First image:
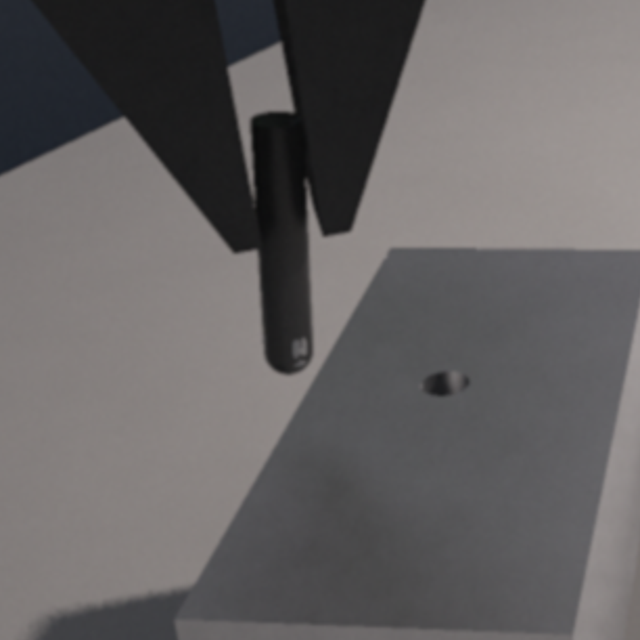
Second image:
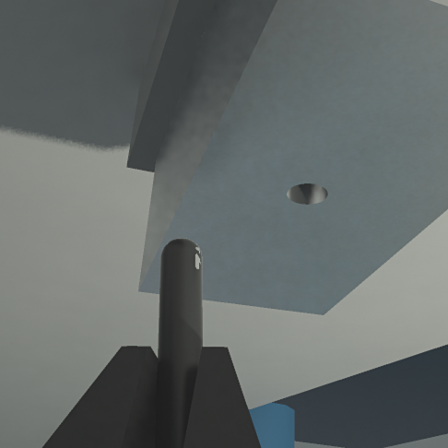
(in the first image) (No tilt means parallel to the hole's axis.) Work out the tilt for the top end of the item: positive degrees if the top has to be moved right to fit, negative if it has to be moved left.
-5°
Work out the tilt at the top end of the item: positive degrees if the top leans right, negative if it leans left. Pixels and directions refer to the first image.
+5°
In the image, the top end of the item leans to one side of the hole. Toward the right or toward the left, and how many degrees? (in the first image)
Toward the right, 5°
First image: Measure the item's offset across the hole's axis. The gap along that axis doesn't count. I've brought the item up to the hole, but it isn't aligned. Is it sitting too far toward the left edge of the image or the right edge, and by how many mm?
The left edge, 22 mm
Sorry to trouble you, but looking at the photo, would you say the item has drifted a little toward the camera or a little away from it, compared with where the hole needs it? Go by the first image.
toward
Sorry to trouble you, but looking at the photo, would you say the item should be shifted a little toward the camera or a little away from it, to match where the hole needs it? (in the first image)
away
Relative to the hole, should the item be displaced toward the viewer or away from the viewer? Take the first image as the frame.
Away from the viewer
